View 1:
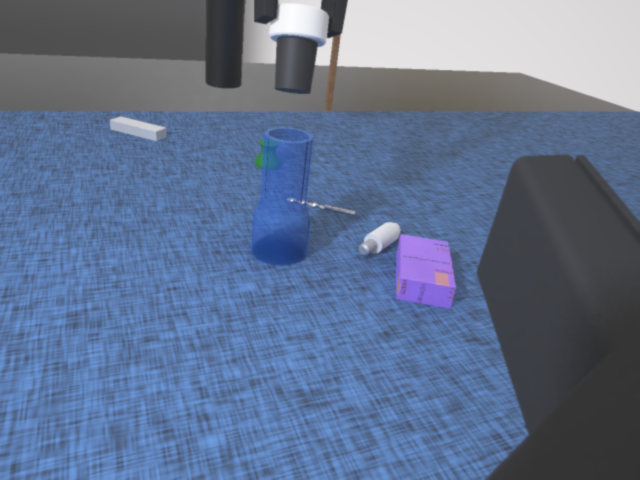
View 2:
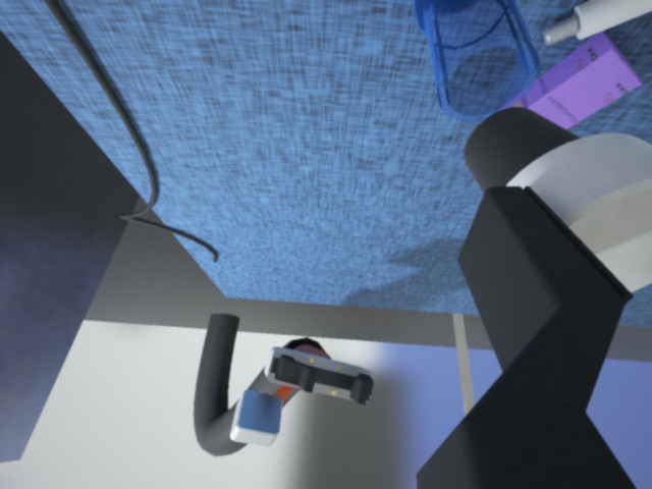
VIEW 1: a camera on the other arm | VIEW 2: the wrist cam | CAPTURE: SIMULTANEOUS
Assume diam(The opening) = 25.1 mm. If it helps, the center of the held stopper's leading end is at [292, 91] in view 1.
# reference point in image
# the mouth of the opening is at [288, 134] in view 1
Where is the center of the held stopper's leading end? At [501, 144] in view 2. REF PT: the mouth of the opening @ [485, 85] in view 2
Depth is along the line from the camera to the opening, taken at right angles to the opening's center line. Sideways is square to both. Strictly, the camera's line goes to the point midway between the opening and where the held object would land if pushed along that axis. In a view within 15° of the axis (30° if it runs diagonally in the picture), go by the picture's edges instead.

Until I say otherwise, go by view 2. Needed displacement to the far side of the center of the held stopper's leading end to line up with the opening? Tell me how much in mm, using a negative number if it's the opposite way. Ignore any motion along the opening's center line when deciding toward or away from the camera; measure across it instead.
-0.1

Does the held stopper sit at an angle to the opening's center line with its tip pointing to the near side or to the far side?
far side

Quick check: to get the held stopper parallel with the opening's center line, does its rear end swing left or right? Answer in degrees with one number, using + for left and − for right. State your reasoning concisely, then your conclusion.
Tip at [501, 144]
30 mm back along its center line: [565, 207]
If it were straight, that would be at [525, 233]
The difference has a component of 44.4 px right
At about 5.15 px/mm, that's 44.4 / 5.15 = 8.6 mm
Its rear end leans asin(8.6 / 30) = 17° that way, so its tip points left
=> 17

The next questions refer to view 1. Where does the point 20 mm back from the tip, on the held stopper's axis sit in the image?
[296, 56]

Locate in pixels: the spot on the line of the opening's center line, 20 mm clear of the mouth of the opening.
[291, 102]

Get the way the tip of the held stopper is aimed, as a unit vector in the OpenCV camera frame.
[-0.11, 0.98, 0.15]

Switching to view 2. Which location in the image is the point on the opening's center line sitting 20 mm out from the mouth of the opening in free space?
[496, 127]

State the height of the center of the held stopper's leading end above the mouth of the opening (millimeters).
27.1

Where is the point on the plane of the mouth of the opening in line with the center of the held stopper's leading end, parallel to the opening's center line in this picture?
[486, 85]

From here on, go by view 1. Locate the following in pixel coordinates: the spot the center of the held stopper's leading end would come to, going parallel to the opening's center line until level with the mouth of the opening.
[288, 134]
